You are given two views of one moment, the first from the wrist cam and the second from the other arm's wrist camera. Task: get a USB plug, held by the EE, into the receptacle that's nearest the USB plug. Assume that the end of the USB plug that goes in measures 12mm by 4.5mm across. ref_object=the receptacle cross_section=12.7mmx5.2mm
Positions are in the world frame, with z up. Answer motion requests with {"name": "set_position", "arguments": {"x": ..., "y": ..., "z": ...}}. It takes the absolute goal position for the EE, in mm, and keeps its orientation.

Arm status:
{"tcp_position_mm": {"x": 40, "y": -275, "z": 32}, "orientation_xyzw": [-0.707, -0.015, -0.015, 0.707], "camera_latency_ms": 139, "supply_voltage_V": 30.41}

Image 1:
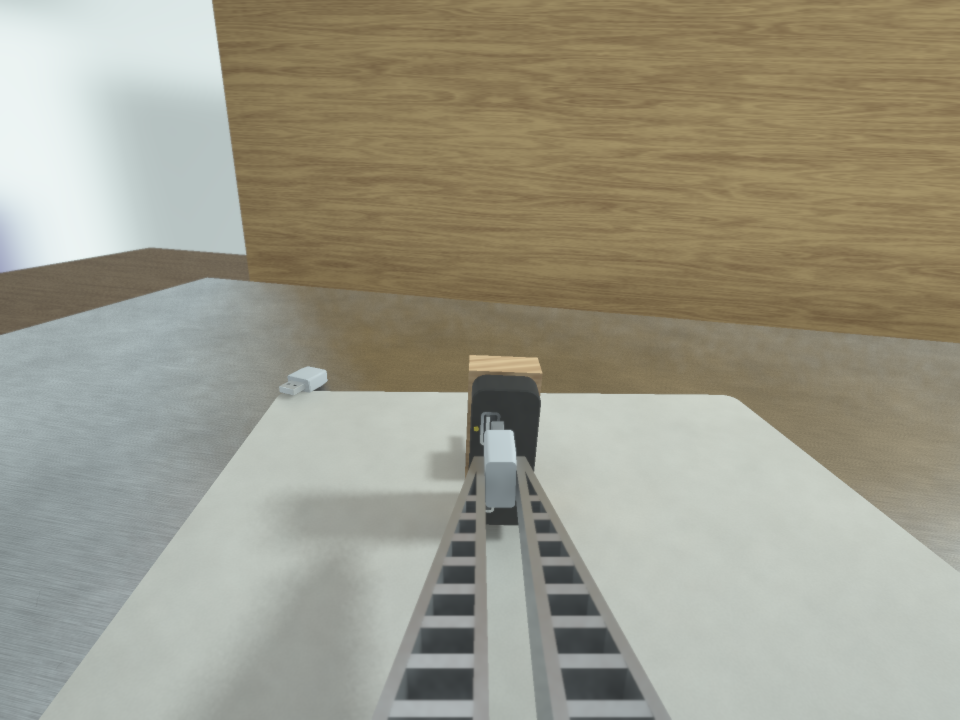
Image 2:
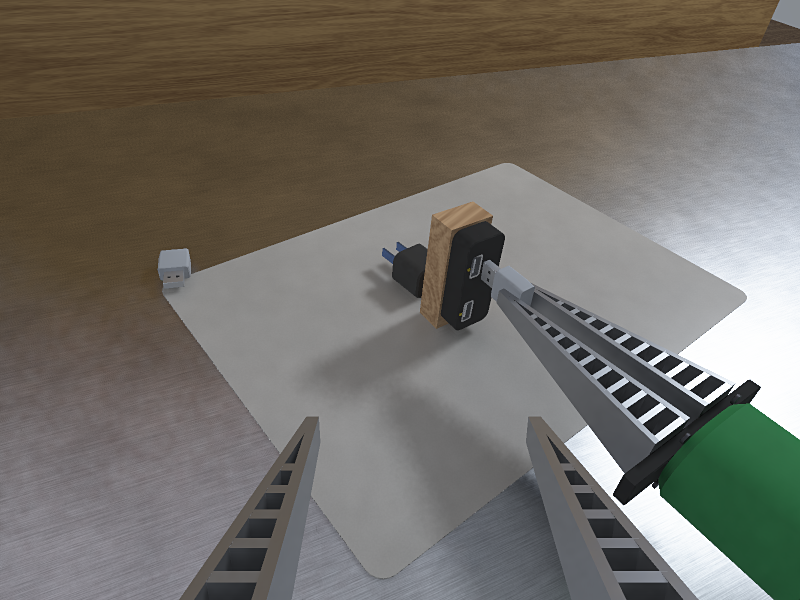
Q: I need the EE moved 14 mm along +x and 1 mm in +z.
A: {"name": "set_position", "arguments": {"x": 54, "y": -275, "z": 33}}
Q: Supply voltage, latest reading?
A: 30.41 V
